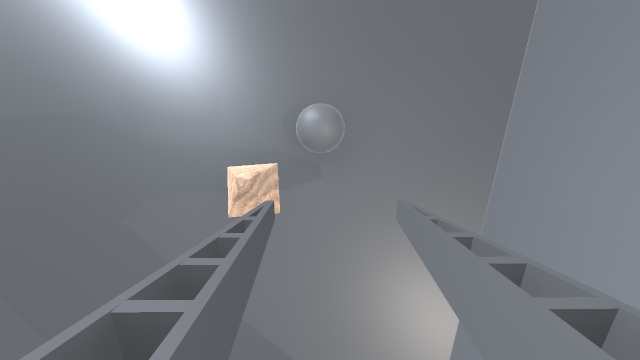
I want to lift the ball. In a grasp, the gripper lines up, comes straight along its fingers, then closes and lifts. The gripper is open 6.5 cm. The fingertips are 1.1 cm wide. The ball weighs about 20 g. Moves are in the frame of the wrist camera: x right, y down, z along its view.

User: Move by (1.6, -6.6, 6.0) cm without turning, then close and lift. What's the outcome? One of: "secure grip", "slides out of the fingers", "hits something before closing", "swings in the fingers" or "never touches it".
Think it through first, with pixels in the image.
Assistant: Open fingertips: (310, 117) and (392, 117)
Their height above the table: 2.9 cm
Way in: a finger hits the ball at (309, 124).
Answer: hits something before closing
